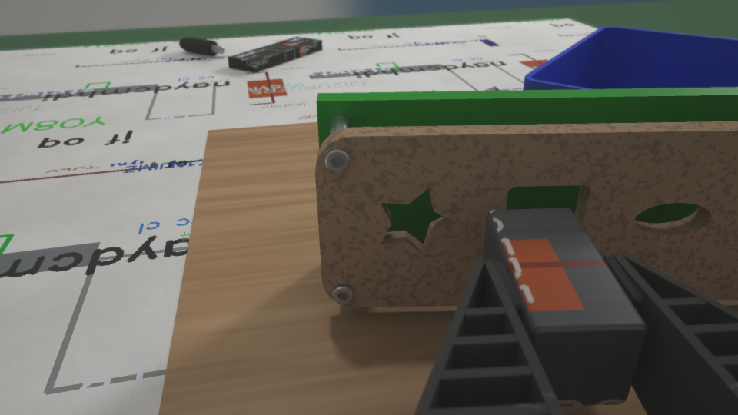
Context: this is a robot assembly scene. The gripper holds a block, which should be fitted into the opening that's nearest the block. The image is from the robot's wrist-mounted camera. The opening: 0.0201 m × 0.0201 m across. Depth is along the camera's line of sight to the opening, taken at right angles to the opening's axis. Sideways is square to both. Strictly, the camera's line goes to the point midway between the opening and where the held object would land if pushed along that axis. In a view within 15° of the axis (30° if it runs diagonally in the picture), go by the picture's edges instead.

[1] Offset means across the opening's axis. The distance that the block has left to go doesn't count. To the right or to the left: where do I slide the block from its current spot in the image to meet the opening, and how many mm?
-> To the right, 6 mm
